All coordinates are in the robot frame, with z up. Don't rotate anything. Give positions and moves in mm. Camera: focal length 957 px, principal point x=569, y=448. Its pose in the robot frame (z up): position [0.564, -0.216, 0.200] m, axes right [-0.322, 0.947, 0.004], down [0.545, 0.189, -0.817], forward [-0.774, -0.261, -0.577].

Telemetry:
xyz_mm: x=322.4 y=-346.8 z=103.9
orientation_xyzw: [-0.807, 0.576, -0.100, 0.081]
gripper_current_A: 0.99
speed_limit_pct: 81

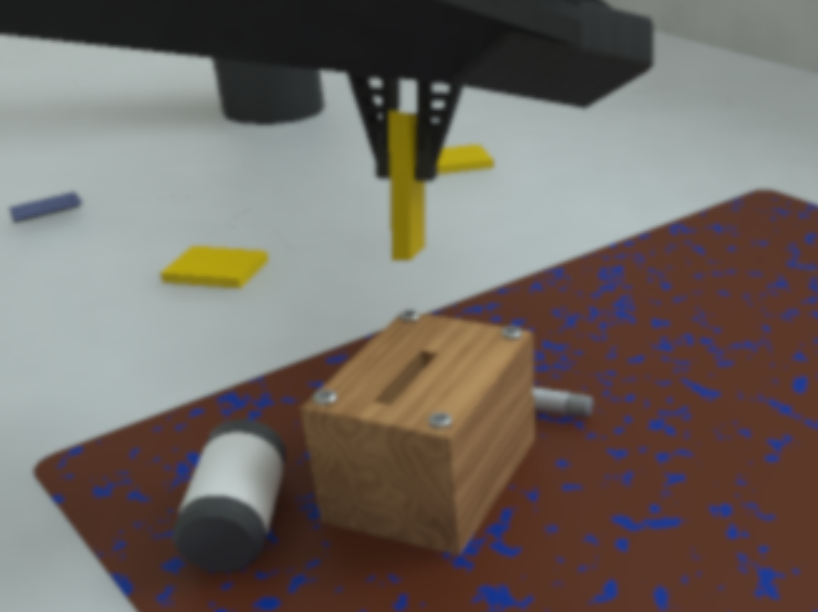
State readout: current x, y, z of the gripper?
x=322.4 y=-346.8 z=103.9
